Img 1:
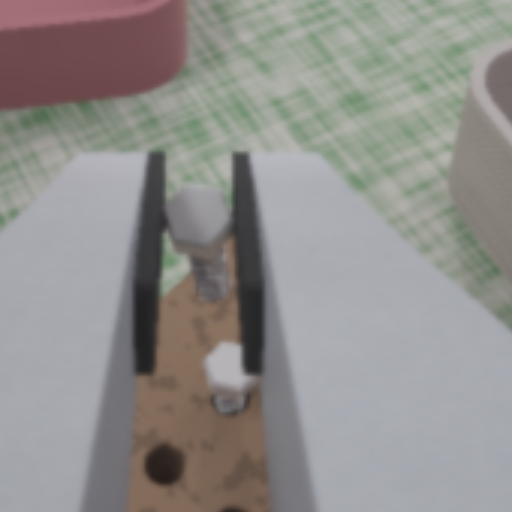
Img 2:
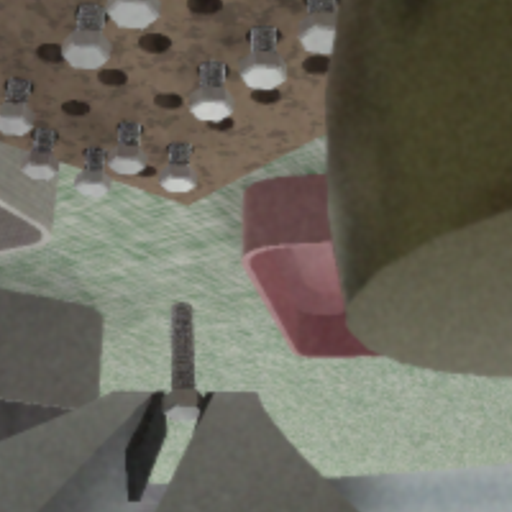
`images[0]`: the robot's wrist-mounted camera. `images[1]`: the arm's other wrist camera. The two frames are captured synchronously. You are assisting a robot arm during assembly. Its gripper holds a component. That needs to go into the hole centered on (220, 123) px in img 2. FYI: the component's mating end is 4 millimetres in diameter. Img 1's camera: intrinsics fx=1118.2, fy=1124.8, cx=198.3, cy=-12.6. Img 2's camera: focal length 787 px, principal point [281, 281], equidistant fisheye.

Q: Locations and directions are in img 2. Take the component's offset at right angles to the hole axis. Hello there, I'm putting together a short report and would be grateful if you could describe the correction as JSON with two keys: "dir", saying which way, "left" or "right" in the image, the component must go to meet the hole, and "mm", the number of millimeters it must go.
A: {"dir": "right", "mm": 5.4}

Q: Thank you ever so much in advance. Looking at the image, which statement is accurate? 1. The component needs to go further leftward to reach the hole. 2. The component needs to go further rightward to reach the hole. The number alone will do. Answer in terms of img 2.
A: 2

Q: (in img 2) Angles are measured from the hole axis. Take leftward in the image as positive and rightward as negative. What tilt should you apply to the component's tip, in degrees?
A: -3°

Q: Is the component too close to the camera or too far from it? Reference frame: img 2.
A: Too far

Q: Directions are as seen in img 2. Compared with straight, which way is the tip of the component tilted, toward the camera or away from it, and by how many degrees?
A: Away from the camera, 15°

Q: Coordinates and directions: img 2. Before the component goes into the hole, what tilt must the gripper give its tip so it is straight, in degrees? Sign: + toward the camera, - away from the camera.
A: +15°
